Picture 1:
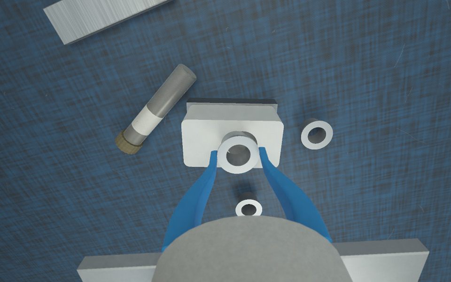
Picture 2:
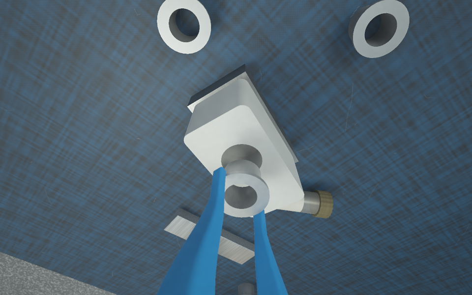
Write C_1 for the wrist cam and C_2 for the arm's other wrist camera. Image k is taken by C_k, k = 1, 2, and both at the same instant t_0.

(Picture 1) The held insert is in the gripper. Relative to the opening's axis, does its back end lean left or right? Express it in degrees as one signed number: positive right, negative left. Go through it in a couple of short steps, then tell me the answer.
Leading end at [235, 144]
10 mm back along its center line: [237, 150]
If it were straight, that would be at [235, 150]
The difference has a component of 1.3 px right
At about 1.46 px/mm, that's 1.3 / 1.46 = 0.9 mm
Its back end leans asin(0.9 / 10) = 5° that way, so its leading end points left
Final answer: 5

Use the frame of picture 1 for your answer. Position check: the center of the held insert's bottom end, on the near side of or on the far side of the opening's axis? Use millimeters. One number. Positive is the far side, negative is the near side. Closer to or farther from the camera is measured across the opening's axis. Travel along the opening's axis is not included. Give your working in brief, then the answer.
Picture 1: leading end at [235, 144], opening at [242, 145]
Picture 2: leading end at [242, 175], opening at [241, 161]
Let g be the gap along the axis, d the offset away from picture 1's camera, and s the offset to the right in picture 1
s ≈ -4.9 mm
In picture 1 it looks -1.3 mm out along the axis: 0.45 g + 0.89 d + 0.03 s = -1.3
In picture 2 it looks 7.7 mm out along the axis: 0.61 g - 0.47 d - 0.63 s = 7.7
Solving: g = 4.7 mm, d = -3.7 mm
Final answer: -3.7
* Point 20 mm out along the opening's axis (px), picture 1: [243, 158]
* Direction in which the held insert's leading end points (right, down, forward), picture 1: [-0.08, -0.42, 0.90]
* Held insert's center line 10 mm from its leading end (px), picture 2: [241, 187]
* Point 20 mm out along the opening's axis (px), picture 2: [242, 186]
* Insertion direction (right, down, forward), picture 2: [0.01, -0.57, 0.82]
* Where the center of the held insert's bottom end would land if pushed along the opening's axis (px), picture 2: [241, 169]
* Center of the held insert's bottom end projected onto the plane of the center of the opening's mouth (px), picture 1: [235, 141]
